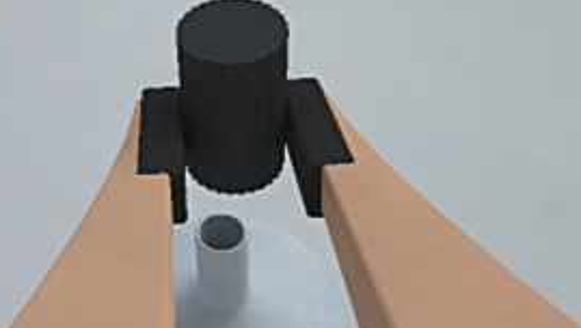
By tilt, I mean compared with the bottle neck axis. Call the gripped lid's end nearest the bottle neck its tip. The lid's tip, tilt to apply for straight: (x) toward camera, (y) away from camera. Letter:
y
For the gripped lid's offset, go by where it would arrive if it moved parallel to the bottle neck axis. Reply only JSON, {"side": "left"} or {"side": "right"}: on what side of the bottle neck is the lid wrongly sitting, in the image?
{"side": "right"}
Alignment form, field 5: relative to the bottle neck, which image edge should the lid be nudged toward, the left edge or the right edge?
Left edge
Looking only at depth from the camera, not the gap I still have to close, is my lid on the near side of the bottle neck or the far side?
It's on the near side.
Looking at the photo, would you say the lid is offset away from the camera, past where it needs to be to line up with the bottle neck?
No
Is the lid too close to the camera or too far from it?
Too close
